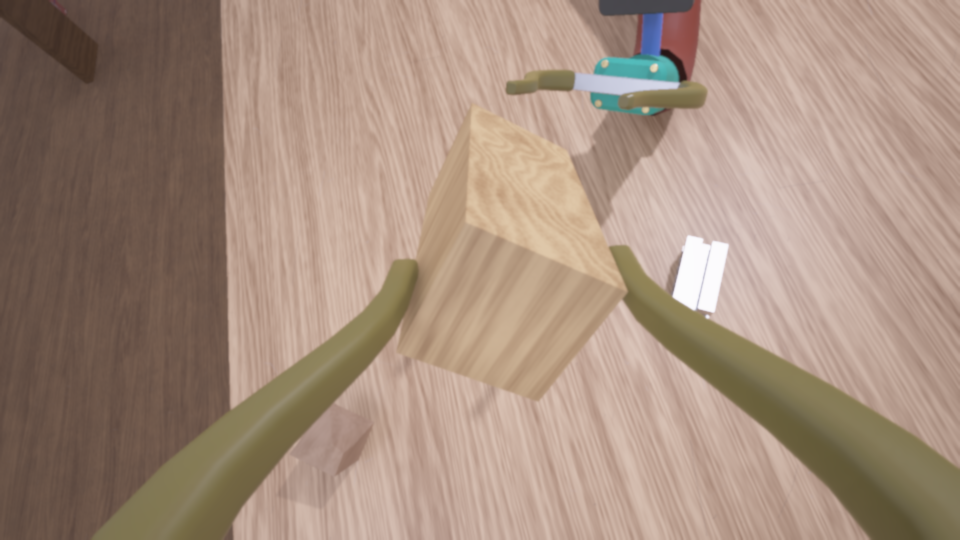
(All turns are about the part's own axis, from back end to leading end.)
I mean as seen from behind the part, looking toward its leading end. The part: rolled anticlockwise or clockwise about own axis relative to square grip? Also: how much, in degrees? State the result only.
clockwise, 31°
